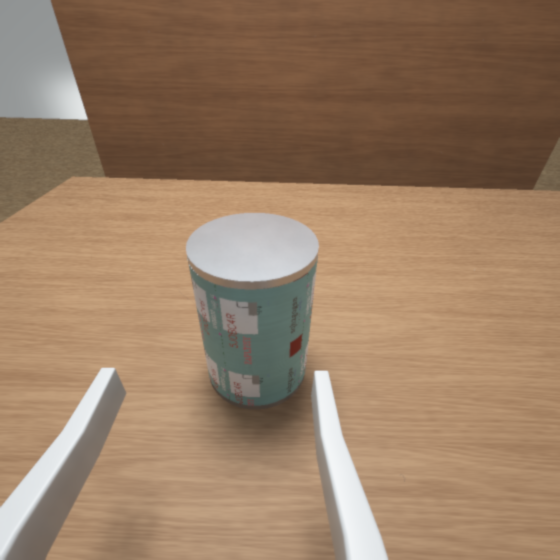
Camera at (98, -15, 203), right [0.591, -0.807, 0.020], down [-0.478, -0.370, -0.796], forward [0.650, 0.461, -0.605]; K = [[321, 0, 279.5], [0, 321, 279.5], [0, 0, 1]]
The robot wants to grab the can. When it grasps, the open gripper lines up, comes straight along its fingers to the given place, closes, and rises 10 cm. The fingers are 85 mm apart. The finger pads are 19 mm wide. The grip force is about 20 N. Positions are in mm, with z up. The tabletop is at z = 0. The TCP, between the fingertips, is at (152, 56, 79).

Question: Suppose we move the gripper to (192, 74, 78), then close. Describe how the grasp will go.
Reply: It slips out as the fingers close.
